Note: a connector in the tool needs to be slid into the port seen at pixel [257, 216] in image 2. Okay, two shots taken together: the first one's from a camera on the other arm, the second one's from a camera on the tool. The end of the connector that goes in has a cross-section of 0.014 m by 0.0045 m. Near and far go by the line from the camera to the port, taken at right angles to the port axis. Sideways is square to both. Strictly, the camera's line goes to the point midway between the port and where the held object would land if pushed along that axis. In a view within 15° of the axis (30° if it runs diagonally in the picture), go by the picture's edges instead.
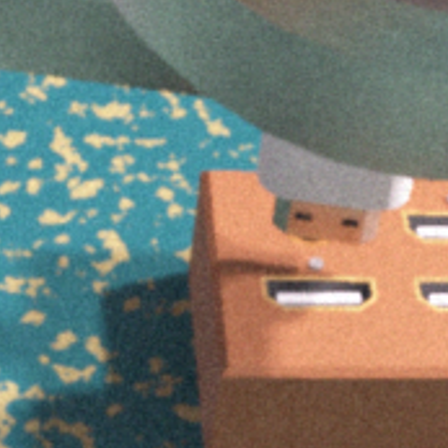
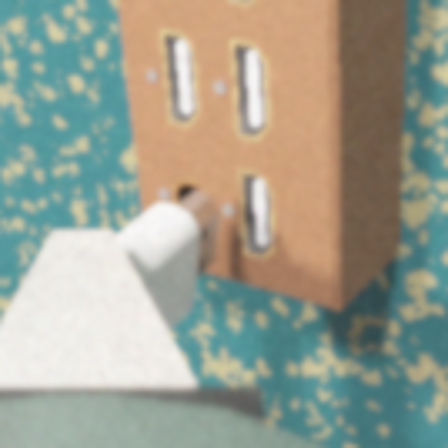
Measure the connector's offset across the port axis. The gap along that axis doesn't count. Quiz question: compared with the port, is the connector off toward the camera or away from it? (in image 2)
Away from it
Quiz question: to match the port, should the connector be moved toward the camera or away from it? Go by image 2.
Toward it
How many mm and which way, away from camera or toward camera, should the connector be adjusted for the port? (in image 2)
3.3 mm toward the camera.
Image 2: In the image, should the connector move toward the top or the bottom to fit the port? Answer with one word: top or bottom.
bottom
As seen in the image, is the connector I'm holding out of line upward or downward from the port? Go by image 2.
upward
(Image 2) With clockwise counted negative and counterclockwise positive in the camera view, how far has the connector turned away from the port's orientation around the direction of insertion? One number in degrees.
-10.2°
